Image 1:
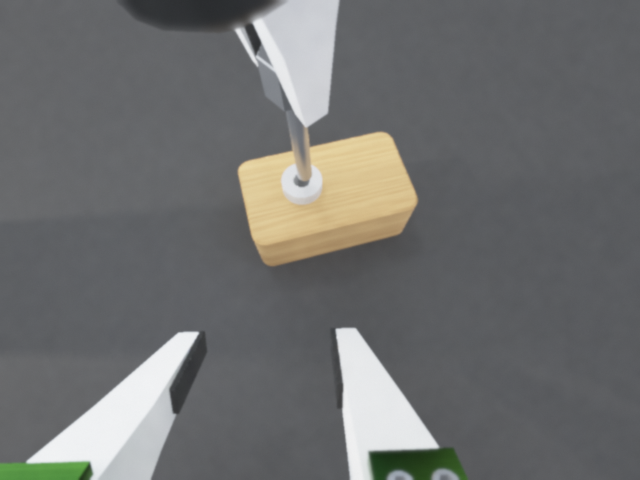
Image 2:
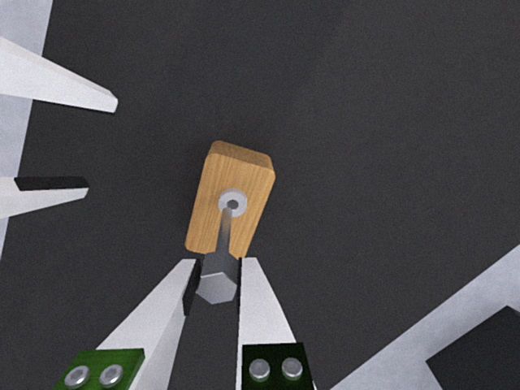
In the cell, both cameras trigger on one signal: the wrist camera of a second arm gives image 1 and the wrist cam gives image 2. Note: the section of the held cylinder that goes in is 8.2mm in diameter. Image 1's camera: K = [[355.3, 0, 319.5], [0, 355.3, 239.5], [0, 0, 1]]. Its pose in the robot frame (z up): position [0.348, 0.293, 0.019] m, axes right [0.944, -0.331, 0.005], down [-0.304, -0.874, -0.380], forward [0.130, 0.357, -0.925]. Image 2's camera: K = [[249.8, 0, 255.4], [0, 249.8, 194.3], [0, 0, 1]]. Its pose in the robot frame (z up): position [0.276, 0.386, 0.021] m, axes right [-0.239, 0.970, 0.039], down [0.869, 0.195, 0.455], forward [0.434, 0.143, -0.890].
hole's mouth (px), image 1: [301, 179]
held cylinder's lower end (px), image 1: [304, 174]
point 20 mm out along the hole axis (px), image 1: [300, 159]
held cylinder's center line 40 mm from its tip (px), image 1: [297, 125]
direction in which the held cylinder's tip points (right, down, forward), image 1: [0.04, 0.36, 0.93]
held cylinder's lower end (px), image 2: [227, 212]
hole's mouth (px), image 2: [232, 205]
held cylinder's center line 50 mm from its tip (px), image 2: [221, 252]
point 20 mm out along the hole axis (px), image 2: [231, 218]
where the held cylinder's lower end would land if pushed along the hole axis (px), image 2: [228, 205]
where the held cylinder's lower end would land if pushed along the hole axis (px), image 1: [305, 184]
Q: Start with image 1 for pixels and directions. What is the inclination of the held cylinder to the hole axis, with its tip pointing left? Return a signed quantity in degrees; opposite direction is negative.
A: -2
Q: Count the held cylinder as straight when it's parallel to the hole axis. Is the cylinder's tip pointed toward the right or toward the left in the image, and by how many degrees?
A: Toward the right, 2°
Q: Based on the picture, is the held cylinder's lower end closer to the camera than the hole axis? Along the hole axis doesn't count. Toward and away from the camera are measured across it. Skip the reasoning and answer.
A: yes
